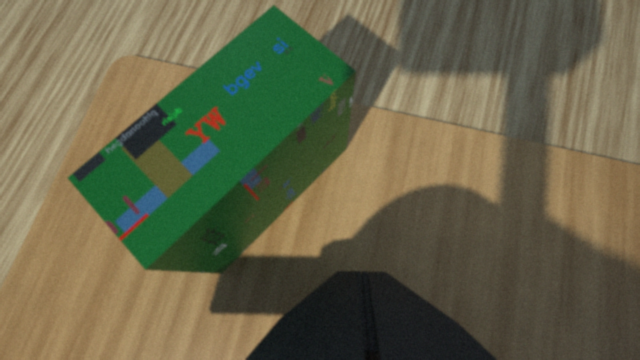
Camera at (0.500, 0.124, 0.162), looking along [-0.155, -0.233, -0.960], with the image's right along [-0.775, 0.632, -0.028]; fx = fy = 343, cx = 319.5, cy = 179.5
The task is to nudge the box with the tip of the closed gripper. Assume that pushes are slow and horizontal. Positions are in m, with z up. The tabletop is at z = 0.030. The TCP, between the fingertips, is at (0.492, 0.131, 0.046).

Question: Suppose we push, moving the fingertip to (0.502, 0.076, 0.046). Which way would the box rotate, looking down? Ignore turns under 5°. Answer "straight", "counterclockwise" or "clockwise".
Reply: clockwise
